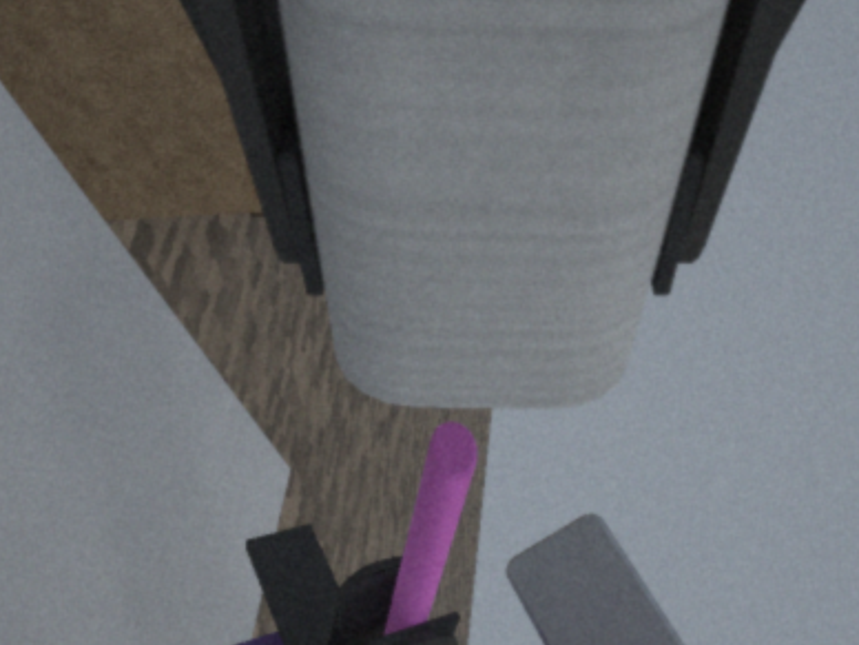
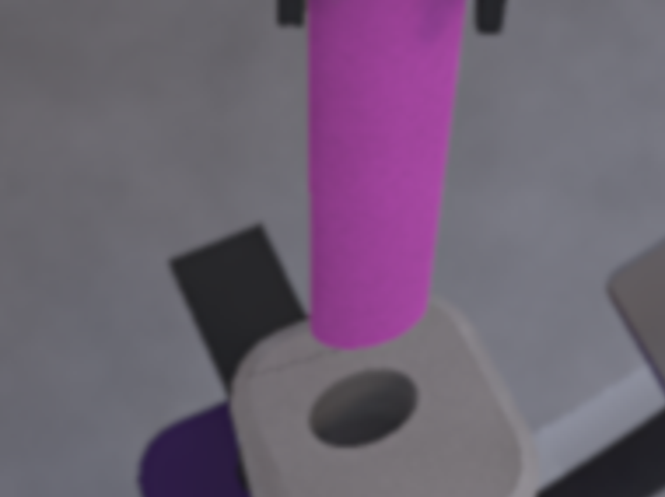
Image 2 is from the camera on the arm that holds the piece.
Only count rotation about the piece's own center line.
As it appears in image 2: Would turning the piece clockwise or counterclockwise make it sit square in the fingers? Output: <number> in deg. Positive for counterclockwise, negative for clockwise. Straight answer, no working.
-26.6
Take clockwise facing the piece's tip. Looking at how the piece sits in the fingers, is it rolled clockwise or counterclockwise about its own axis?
Clockwise
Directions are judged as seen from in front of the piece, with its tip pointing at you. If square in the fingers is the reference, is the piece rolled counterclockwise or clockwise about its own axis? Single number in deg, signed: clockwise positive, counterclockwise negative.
26.6
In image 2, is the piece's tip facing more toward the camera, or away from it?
Away
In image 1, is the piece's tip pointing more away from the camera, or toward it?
Toward
